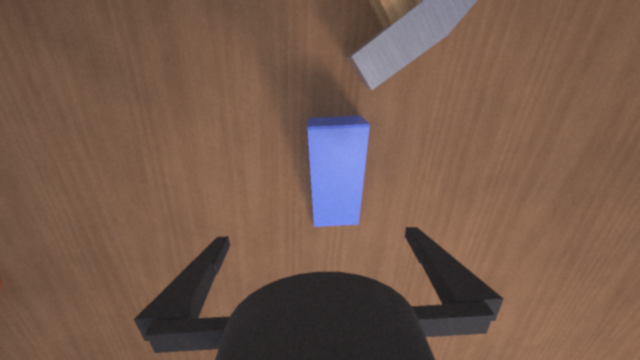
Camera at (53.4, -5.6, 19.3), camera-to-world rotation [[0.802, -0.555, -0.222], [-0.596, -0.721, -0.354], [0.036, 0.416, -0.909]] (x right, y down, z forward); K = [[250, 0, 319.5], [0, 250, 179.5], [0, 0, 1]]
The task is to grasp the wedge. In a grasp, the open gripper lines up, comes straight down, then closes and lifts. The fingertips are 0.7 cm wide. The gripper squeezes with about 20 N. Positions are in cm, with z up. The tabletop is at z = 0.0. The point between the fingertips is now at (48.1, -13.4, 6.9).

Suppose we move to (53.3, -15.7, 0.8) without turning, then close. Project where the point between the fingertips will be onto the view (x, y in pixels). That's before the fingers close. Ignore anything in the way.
(384, 175)

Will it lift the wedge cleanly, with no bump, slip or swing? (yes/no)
no
